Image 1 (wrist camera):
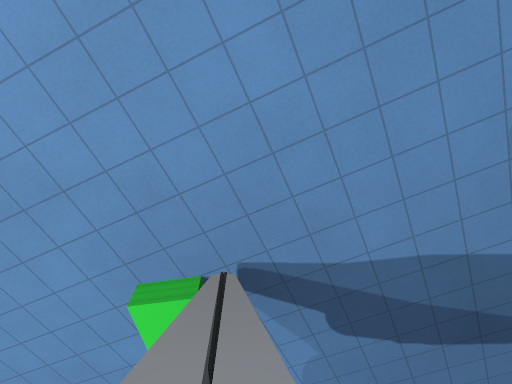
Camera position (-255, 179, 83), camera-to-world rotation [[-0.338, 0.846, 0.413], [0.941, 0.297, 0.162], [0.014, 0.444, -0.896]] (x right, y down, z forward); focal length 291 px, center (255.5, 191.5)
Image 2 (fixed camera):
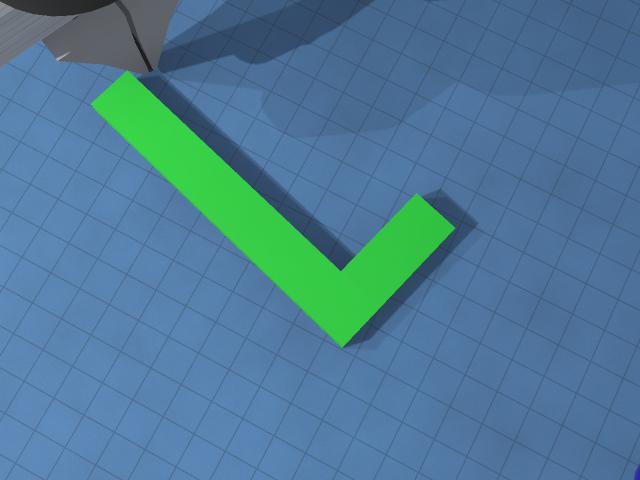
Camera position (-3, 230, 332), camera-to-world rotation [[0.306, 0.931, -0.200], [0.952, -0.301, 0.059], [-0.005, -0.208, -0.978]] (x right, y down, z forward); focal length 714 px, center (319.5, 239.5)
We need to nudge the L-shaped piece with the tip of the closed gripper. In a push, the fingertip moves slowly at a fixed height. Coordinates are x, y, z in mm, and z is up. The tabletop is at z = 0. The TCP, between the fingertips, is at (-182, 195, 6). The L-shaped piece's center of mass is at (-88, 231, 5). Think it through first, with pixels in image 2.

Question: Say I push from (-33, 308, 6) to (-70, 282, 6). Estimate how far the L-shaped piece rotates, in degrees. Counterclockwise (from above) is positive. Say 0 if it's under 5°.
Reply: Center of mass: (270, 216)
Path: (464, 276) to (383, 219)
Looking along the push, its line passes 30 mm right of the center of mass.
Pushing on the right turns it counterclockwise.
Answer: 8
